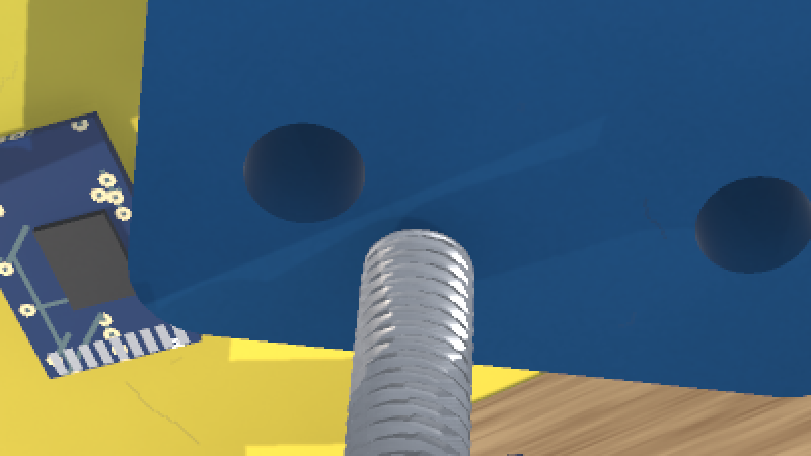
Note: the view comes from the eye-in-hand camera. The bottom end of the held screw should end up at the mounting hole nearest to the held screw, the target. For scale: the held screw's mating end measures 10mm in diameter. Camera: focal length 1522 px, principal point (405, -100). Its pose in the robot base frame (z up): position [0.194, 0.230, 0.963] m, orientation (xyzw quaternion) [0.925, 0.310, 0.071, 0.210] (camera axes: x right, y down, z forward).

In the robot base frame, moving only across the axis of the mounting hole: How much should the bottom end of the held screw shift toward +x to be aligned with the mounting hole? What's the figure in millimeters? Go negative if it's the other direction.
-13.1

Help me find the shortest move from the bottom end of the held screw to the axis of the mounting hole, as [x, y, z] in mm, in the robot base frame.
[-13.1, 0.8, 0.0]

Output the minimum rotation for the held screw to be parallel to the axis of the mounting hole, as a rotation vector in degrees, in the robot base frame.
[-6, -1, 0]

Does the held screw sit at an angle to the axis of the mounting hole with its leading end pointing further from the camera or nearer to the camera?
nearer

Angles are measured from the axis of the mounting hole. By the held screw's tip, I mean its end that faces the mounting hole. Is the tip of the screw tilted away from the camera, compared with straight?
No

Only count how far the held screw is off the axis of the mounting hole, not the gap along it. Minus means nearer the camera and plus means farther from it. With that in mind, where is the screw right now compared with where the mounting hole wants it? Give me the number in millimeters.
+8.1 mm

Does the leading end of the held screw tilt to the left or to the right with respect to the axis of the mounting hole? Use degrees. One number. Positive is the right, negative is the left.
+3

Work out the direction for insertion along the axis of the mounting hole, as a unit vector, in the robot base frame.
[0.00, 0.00, -1.00]
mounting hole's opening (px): (304, 173)
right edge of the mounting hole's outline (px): (365, 175)
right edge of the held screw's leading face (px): (472, 271)
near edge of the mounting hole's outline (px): (305, 122)
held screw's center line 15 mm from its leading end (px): (410, 403)
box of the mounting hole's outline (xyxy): [243, 122, 365, 223]
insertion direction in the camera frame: [0.00, -0.43, 0.90]
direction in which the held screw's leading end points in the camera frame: [0.05, -0.52, 0.85]
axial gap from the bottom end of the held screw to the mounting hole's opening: 2.1 mm
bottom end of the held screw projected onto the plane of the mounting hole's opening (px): (418, 252)
